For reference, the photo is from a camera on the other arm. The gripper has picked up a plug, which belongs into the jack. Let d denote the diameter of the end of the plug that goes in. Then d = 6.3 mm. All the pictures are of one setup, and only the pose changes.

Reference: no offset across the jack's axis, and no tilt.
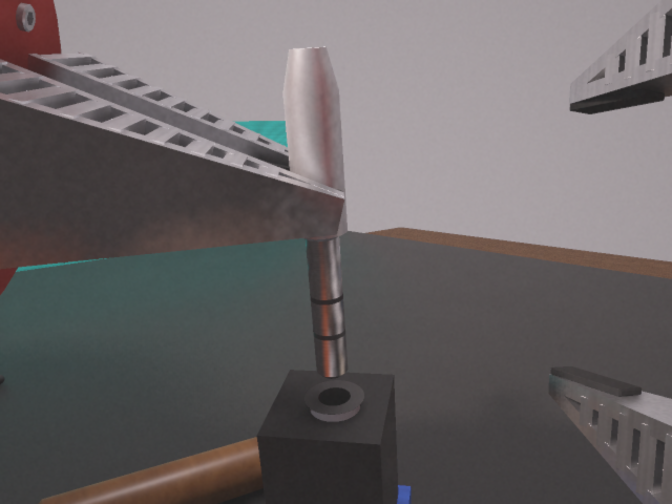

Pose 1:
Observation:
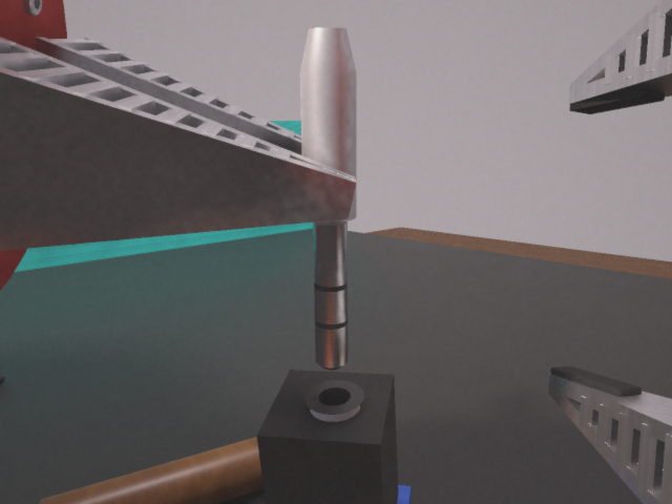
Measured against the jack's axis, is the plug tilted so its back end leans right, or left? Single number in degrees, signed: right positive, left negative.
3
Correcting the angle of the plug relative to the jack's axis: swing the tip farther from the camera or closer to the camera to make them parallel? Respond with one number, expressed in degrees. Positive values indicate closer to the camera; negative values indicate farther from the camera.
-2
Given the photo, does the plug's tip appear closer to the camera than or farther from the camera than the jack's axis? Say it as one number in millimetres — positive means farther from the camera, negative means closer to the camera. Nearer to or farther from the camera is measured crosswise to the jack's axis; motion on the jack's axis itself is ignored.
-1.8

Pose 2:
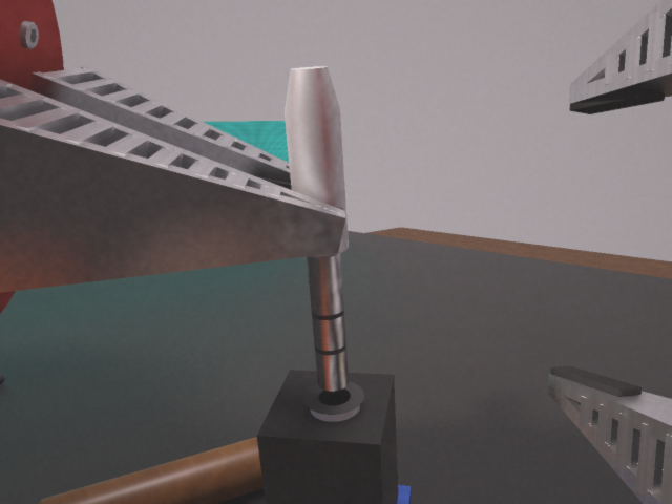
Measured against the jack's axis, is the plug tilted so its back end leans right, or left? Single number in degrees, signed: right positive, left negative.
0
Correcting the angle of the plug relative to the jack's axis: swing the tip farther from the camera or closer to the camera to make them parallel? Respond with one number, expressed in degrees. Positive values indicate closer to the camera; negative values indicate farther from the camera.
0
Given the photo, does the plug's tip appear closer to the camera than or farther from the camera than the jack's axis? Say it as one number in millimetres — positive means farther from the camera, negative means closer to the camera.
0.0

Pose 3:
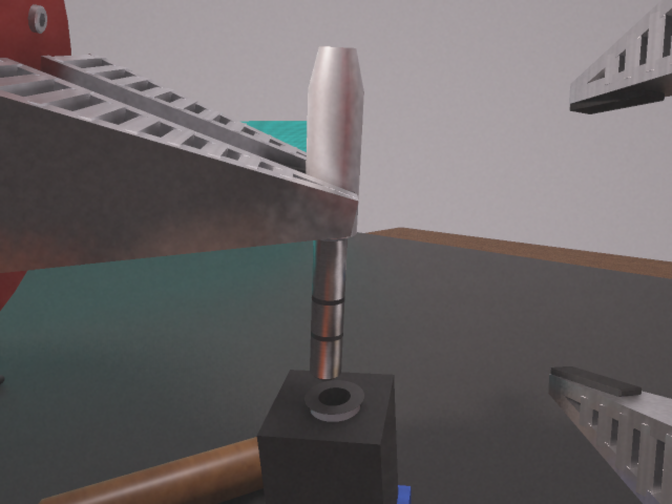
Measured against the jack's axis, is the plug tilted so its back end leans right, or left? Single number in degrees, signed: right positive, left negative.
6
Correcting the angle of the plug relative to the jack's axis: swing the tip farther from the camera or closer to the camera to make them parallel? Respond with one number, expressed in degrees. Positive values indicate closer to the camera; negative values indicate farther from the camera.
-1
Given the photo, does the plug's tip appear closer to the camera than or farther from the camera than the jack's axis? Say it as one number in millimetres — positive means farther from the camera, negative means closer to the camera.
-0.8

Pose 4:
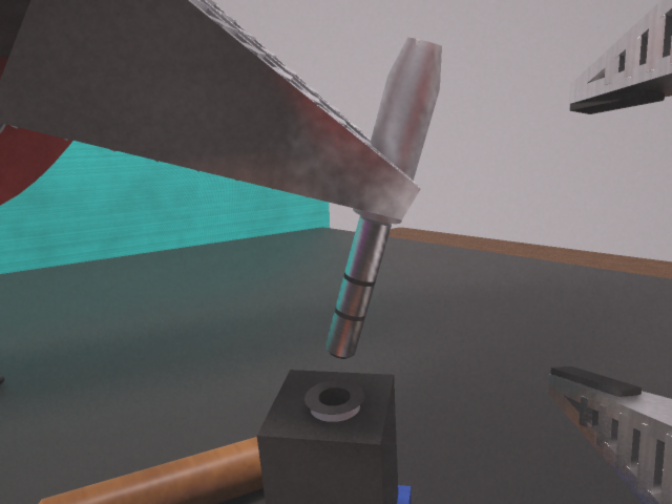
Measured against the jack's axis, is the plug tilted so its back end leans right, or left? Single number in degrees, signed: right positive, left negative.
18
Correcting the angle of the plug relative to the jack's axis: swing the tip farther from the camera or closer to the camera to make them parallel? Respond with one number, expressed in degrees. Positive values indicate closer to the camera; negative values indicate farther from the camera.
-2
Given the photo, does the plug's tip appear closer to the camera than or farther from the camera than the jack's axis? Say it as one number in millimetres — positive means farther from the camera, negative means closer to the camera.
3.1

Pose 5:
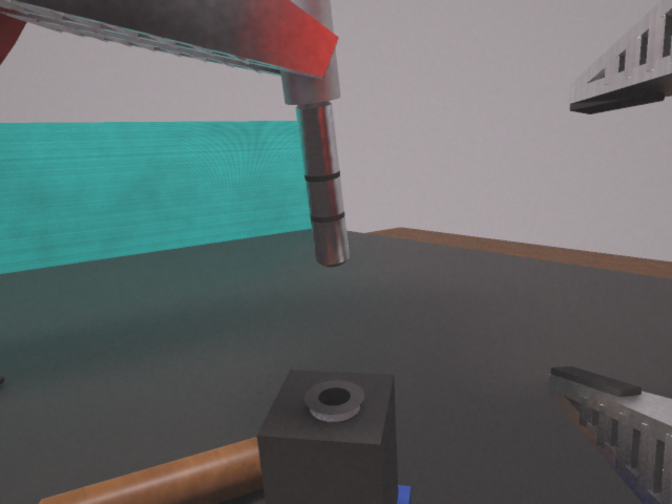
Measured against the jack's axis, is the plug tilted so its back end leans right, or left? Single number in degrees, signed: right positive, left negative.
-3
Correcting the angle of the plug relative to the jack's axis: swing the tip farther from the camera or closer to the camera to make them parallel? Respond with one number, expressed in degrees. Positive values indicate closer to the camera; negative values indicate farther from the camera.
1
